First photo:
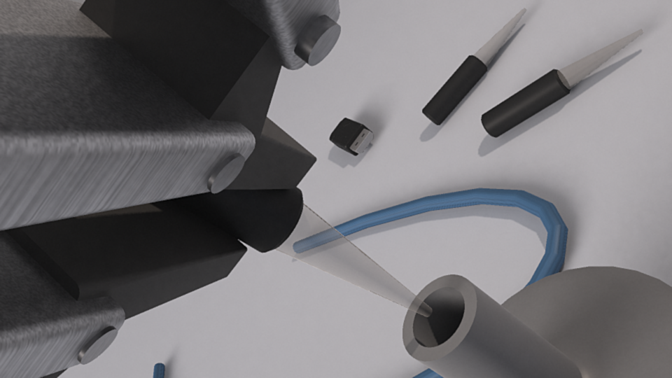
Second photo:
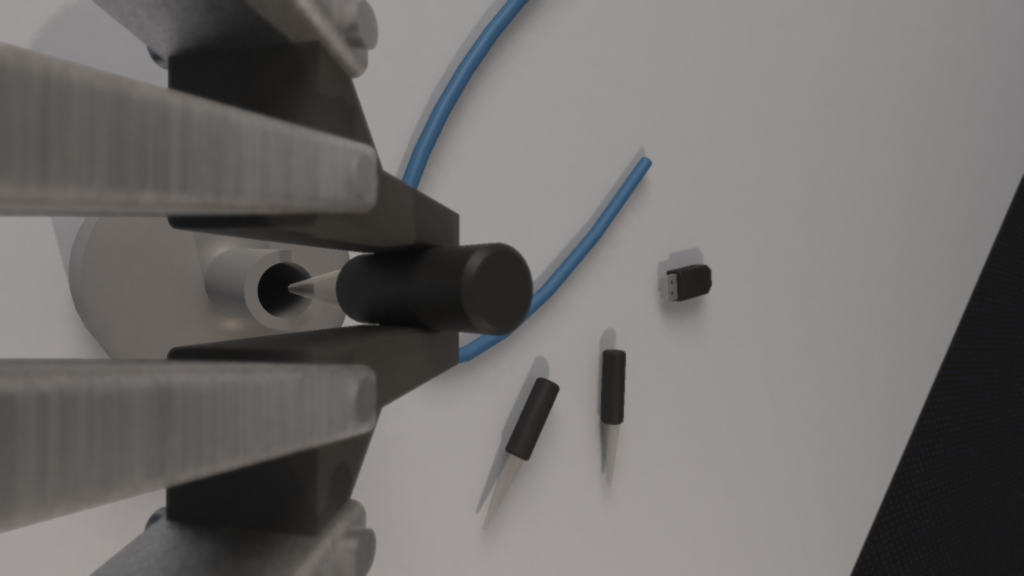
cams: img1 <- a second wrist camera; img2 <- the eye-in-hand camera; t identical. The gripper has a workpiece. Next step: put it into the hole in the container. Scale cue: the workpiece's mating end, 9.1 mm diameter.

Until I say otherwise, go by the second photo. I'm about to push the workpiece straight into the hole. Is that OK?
No. Swing the workpiece's tail end 4 degrees down in the image, pivoting on its tip. Then slide it straight in.
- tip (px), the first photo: (428, 312)
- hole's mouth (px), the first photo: (438, 316)
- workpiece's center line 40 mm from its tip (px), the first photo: (251, 202)
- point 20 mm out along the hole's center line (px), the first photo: (362, 262)
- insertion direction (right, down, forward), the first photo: [0.71, 0.55, 0.44]
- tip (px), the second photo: (291, 288)
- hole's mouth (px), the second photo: (286, 290)
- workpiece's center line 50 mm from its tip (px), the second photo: (417, 288)
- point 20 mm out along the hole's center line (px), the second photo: (322, 296)
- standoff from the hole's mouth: 1.8 mm
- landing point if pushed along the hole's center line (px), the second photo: (289, 287)
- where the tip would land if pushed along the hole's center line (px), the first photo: (435, 316)
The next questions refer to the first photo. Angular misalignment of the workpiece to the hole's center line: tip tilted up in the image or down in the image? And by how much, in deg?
up, 3 degrees
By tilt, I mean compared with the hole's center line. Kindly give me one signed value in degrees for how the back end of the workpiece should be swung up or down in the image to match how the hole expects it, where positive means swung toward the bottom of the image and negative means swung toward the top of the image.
-3°
